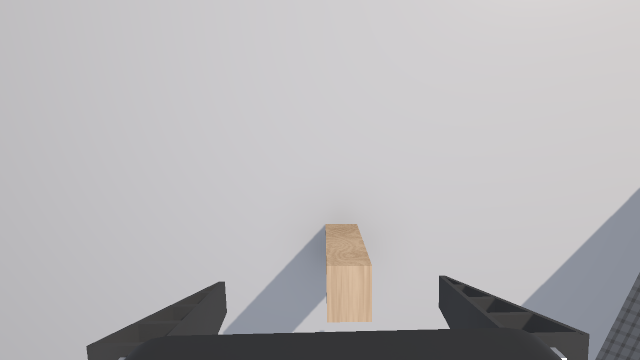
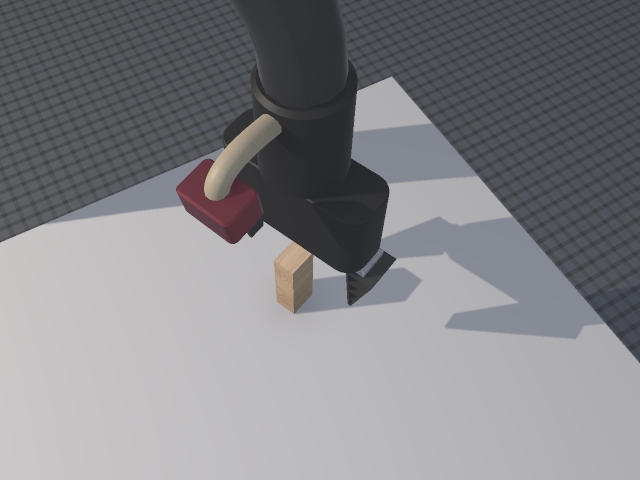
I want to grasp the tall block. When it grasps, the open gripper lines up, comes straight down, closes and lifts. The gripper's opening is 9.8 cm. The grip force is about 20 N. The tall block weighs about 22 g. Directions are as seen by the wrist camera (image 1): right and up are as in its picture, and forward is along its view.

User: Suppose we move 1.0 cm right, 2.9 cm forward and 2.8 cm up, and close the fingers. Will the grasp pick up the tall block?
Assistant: Yes

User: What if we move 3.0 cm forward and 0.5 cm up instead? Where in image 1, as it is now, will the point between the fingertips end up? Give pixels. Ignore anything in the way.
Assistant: (330, 267)
